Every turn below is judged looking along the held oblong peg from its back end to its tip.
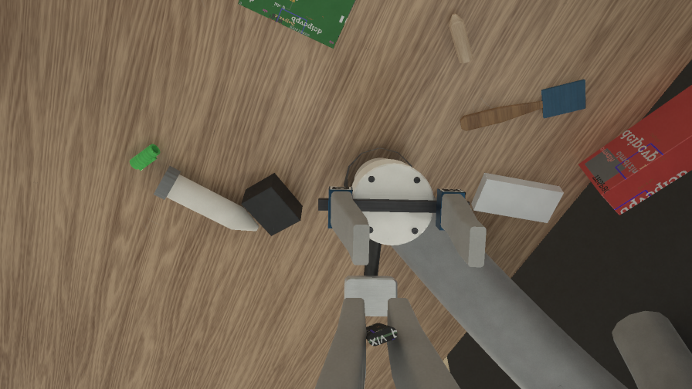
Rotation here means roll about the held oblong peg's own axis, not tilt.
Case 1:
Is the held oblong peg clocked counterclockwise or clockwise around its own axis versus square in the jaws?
Counterclockwise
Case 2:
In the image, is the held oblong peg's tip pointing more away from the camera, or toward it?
Away
